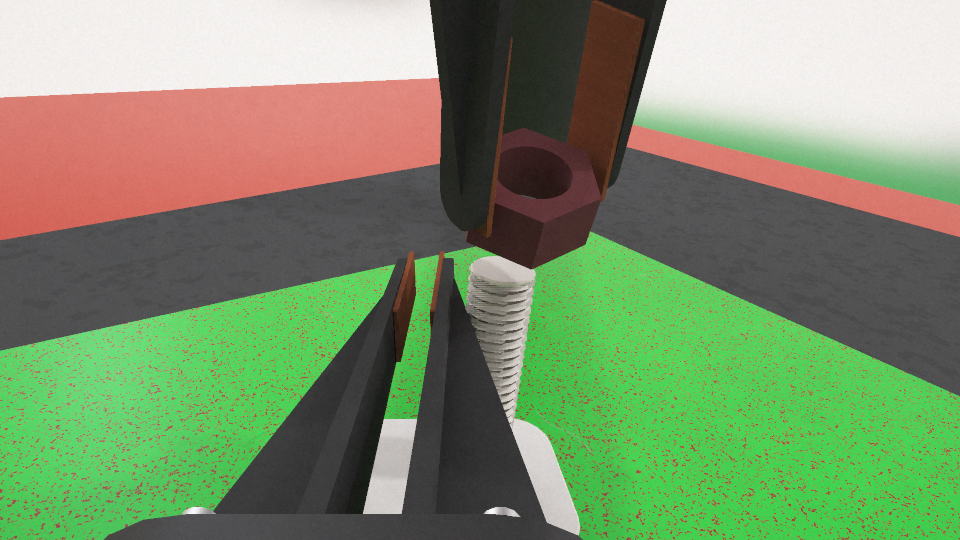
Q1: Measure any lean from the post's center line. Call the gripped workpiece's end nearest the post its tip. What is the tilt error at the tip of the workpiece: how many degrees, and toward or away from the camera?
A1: 24° away from the camera

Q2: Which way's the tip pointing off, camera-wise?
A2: Away from the camera.

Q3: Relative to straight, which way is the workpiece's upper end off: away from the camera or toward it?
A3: Its upper end is off toward the camera.

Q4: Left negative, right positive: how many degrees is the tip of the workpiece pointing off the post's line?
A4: -4°

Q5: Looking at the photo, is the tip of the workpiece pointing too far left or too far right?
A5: It's pointing too far left.

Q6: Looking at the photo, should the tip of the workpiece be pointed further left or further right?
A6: It should be pointed further right.

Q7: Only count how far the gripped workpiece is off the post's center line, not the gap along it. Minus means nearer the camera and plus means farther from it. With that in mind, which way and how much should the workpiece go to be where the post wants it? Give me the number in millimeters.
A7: +4.4 mm

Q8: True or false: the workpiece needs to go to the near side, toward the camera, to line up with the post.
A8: False

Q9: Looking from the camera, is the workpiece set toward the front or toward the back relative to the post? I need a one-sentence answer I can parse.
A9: It is set toward the front.

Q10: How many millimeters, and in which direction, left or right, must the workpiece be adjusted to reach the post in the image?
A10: 2.7 mm, left
